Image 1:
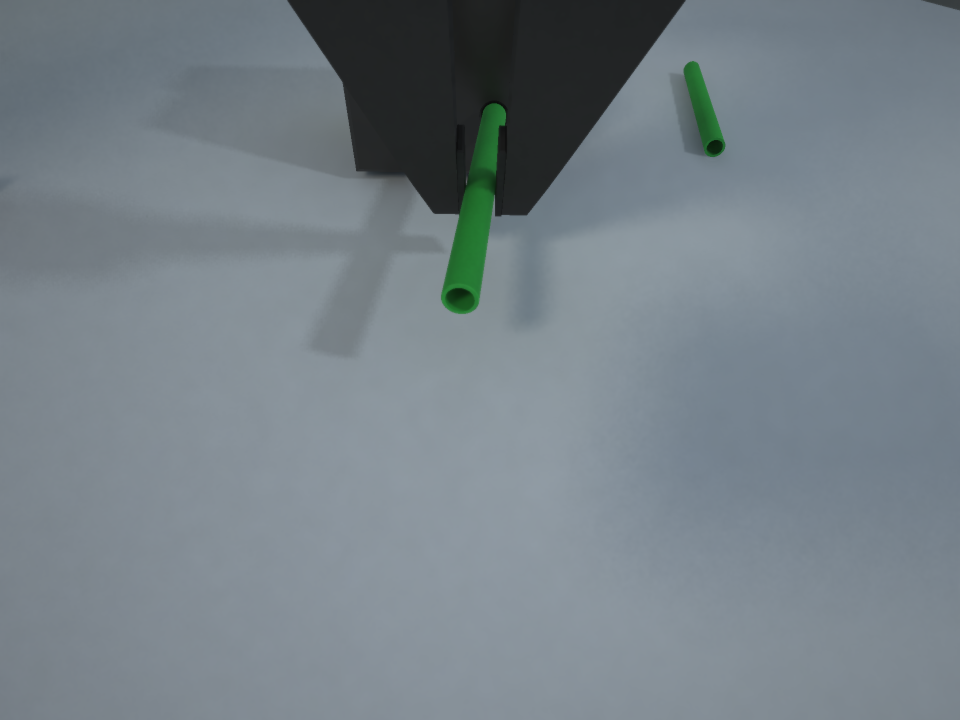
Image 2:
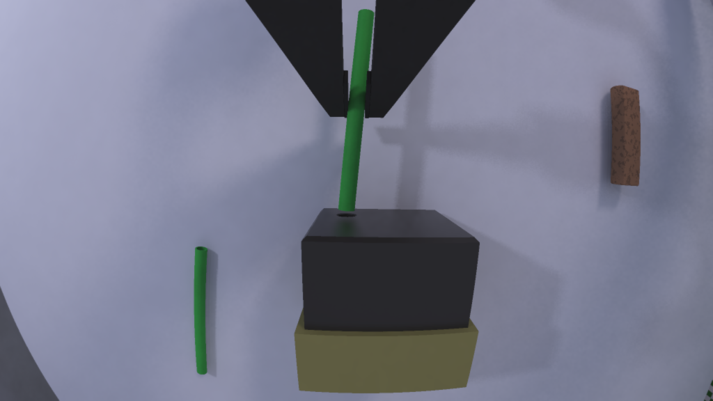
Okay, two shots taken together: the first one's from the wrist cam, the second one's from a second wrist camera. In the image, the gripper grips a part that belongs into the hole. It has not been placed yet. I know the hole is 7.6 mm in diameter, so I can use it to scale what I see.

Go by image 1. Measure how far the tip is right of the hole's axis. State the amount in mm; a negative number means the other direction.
0.1

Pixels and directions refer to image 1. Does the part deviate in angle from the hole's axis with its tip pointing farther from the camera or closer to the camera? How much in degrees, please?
1° farther

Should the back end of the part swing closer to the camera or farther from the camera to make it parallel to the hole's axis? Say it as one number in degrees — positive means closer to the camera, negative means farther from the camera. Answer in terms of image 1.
-1

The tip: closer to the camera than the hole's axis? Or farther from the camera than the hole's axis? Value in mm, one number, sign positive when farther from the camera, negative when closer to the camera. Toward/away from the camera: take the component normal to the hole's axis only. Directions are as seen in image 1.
-1.0

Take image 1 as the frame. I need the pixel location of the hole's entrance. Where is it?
(494, 116)

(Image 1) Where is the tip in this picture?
(494, 115)

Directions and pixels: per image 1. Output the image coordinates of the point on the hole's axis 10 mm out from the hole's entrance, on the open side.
(494, 129)

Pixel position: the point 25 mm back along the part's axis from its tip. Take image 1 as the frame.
(487, 153)

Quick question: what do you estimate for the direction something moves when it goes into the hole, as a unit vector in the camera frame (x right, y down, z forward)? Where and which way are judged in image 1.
[0.01, -0.71, 0.71]

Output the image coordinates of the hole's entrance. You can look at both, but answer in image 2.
(346, 215)

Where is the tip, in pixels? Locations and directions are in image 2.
(346, 209)

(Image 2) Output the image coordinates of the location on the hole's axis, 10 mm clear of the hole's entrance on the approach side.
(346, 191)

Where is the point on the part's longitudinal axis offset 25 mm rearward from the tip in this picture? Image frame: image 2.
(352, 149)

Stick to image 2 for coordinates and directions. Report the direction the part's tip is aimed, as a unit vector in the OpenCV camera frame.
[-0.10, 0.99, 0.14]

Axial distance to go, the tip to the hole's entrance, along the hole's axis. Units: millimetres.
2.4 mm

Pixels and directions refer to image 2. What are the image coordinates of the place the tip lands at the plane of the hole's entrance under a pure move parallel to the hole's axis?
(346, 215)

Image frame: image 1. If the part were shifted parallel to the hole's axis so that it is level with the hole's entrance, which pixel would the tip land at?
(494, 112)
